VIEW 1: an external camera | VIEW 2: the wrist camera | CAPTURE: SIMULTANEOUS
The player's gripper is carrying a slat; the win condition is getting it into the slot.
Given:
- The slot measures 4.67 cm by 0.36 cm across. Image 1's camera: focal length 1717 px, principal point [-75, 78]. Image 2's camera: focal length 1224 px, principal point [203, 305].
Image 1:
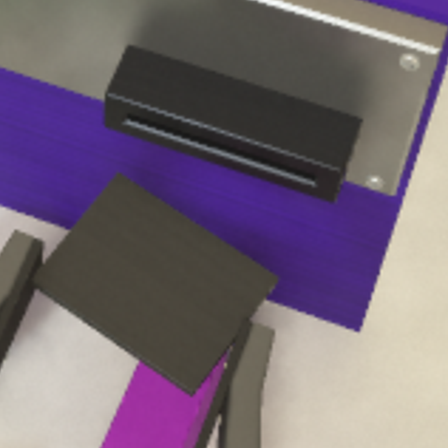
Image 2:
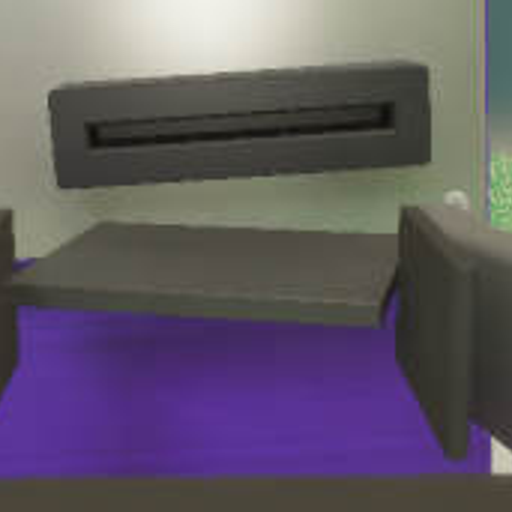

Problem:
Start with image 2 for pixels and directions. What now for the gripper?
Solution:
Tilt the slat's tail end 14 degrees right, pivoting on its leading end. Turn it 3 degrees counterclockwise, as seen from its tail end. Shift the slat 1.2 mm left and 14.5 mm up in the image. Then slide it straight in.
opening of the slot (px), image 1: [219, 148]
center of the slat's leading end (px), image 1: [196, 226]
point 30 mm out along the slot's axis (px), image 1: [176, 253]
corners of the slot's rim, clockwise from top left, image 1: [126, 114], [315, 176], [313, 184], [126, 122]
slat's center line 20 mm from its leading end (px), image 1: [149, 286]
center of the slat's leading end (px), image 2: [250, 238]
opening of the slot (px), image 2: [240, 128]
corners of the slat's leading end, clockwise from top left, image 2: [100, 221], [410, 234], [409, 255], [100, 241]
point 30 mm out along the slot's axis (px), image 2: [246, 153]
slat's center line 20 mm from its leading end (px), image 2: [217, 271]
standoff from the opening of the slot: 13.8 mm
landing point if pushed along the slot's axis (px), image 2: [247, 220]
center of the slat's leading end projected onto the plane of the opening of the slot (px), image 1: [215, 179]
